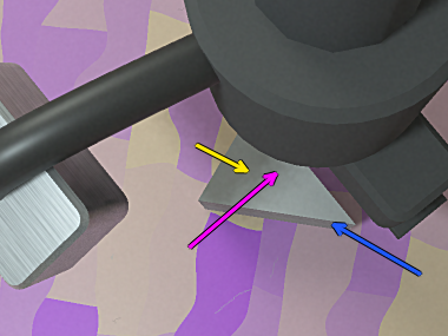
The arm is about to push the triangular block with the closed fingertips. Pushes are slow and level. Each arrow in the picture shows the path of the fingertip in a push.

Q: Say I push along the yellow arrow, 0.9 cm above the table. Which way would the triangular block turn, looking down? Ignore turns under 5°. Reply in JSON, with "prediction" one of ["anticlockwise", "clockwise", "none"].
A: {"prediction": "none"}
